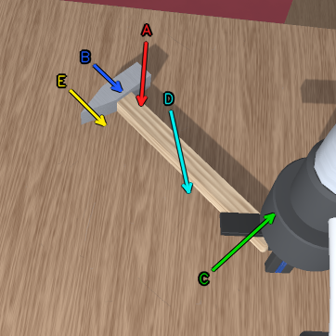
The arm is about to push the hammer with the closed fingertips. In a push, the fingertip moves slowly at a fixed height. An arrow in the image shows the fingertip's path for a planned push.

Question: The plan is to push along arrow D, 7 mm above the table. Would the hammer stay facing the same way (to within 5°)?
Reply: No
